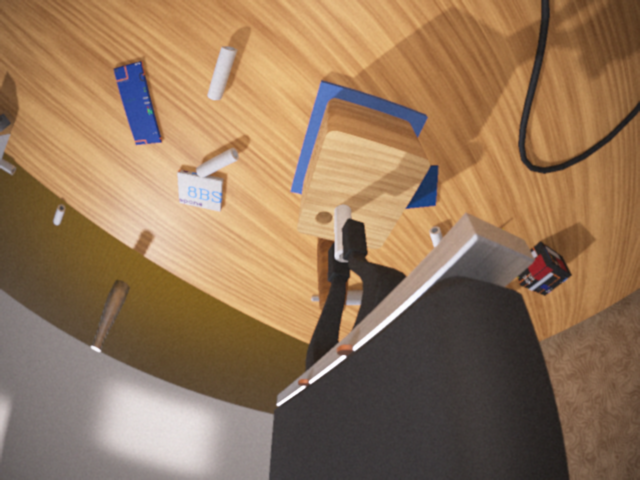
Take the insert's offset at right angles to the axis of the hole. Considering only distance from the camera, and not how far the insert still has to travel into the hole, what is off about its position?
It is too close to the camera
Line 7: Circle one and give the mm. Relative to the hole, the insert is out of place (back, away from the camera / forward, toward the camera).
Forward, toward the camera, 5.0 mm
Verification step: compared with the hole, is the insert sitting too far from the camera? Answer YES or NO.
NO
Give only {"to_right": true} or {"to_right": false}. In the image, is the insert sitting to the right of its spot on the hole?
{"to_right": true}
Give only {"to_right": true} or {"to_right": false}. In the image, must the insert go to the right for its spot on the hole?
{"to_right": false}
